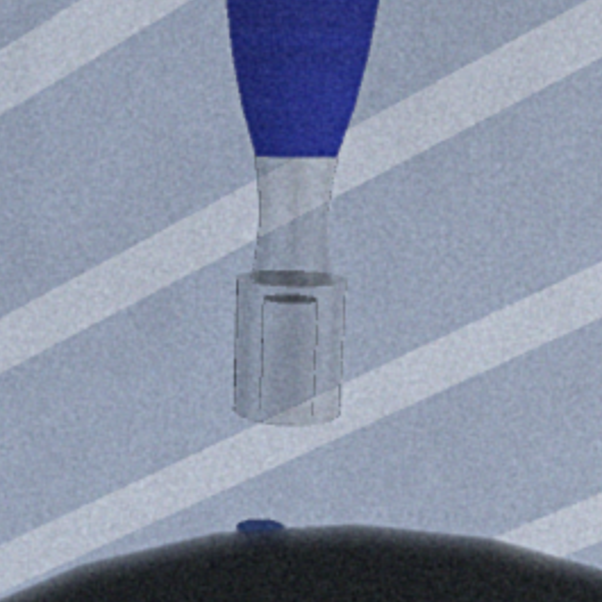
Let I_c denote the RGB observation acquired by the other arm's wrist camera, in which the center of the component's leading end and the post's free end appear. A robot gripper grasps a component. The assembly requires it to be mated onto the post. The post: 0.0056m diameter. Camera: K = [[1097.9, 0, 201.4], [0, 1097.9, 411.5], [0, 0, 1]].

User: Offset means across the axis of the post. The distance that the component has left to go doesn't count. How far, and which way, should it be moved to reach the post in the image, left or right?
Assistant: 2 mm left
